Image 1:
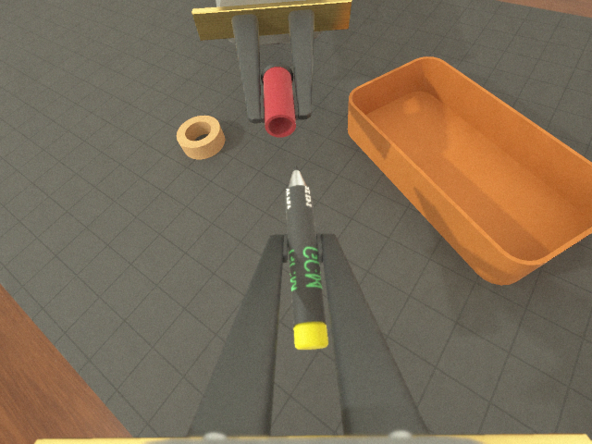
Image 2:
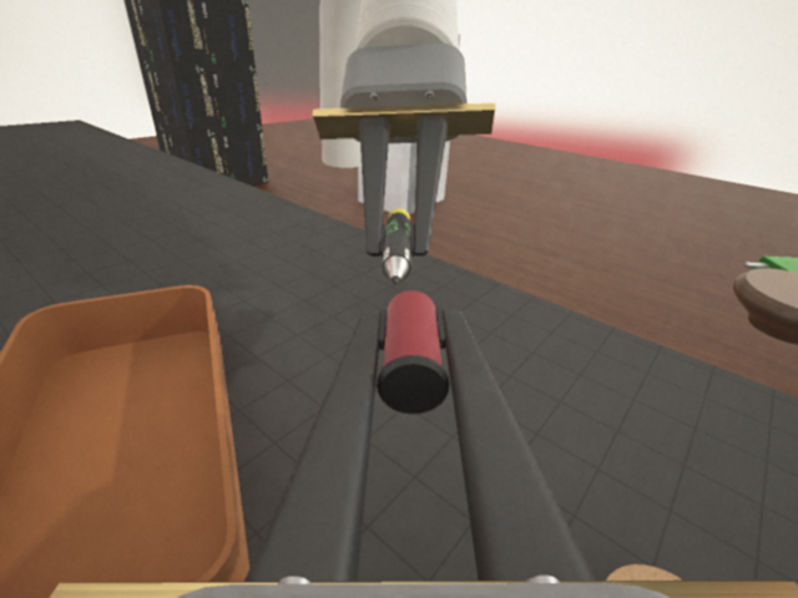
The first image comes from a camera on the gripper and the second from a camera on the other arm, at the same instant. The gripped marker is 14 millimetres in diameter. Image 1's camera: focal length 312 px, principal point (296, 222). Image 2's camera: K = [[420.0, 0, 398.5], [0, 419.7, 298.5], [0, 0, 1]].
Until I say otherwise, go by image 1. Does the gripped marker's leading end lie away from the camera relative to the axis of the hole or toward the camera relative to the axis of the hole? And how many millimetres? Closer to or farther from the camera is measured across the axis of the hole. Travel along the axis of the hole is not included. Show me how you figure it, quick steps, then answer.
Image 1: leading end at (295, 166), hole at (280, 126)
Image 2: leading end at (395, 283), hole at (411, 312)
Let g be the gap along the axis, d the offset away from image 1's camera, and s the offset to the right in image 1
s ≈ 6.8 mm
In image 1 it looks 21.5 mm out along the axis: 0.71 g + 0.7 d - 0.02 s = 21.5
In image 2 it looks 12.9 mm out along the axis: 0.5 g - 0.86 d = 12.9
Solving: g = 28.8 mm, d = 1.7 mm
Final answer: away, 1.7 mm
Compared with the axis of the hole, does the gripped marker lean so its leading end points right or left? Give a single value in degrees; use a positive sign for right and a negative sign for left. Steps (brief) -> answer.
Leading end at (295, 166)
50 mm back along its center line: (303, 250)
If it were straight, that would be at (303, 250)
The difference has a component of 0.0 px left
At about 2.08 px/mm, that's 0.0 / 2.08 = 0.0 mm
Its back end leans asin(0.0 / 50) = 0° that way
Final answer: 0
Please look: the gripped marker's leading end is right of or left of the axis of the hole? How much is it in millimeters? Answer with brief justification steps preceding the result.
Leading end at (295, 166), hole at (280, 126)
Gap along the axis ≈ 28.6 mm
Pushed straight in, it lands at (292, 127)
Its miss has a component of 11.5 px right
Scale that way ≈ 1.68 px/mm
Offset = 11.5 / 1.68 = 6.8 mm
Final answer: right, 6.8 mm
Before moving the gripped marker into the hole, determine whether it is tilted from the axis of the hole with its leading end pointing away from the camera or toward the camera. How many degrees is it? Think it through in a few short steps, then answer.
Leading end at (295, 166)
50 mm back along its center line: (303, 250)
If it were straight, that would be at (303, 250)
The difference has a component of 0.0 px toward the camera
At about 0.79 px/mm, that's 0.0 / 0.79 = 0.0 mm
Its back end leans asin(0.0 / 50) = 0° that way
Final answer: 0 degrees
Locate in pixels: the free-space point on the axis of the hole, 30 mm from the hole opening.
(283, 167)
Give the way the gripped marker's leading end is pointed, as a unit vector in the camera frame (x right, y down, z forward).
[-0.07, -0.89, 0.46]
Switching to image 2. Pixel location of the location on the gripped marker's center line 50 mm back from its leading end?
(397, 243)
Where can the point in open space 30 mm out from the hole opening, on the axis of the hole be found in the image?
(410, 278)
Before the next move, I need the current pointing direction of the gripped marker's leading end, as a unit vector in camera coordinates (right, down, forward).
[-0.01, 0.48, -0.88]
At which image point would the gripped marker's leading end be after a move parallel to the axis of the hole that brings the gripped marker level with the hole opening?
(393, 316)
